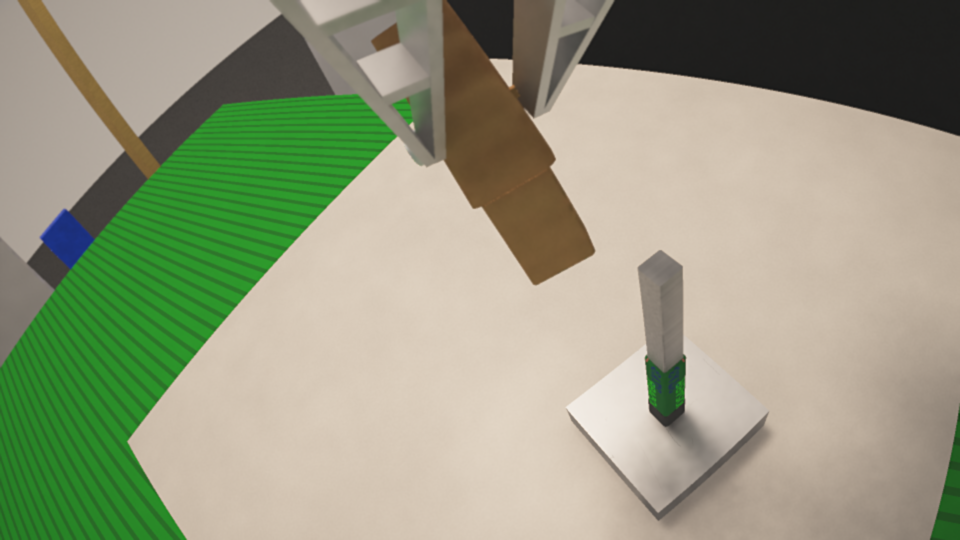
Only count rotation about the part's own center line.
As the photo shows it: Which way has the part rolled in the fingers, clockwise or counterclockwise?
Clockwise
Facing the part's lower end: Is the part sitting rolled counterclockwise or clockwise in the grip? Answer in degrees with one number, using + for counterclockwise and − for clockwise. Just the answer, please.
27
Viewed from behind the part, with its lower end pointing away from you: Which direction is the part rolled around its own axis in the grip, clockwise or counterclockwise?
Clockwise
